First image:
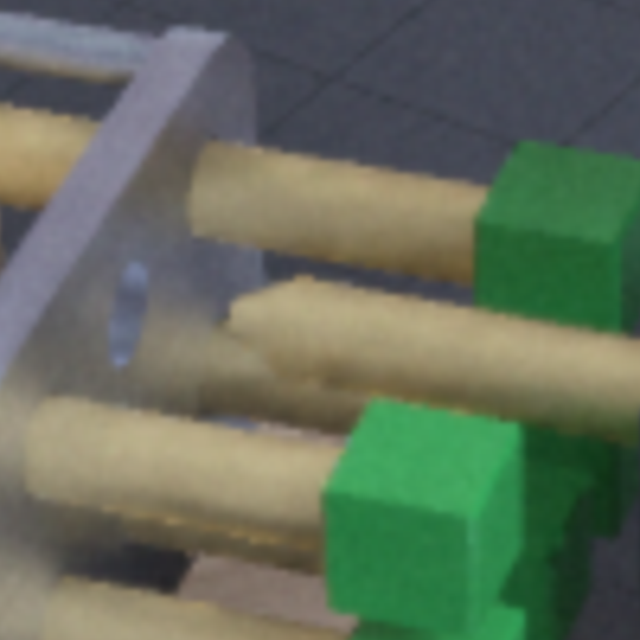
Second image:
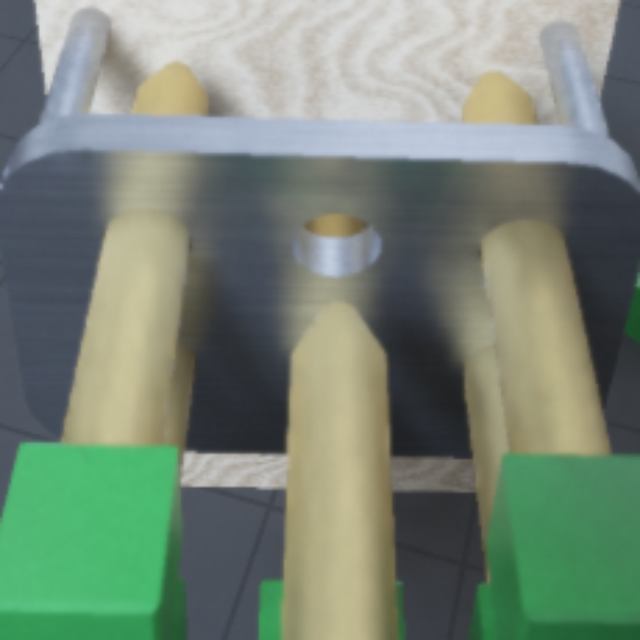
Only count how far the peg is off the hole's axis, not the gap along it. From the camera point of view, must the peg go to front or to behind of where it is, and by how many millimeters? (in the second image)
To behind, 1.6 mm
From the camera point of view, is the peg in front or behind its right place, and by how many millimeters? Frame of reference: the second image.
In front, 1.6 mm
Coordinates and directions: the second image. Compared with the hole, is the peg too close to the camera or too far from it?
Too close
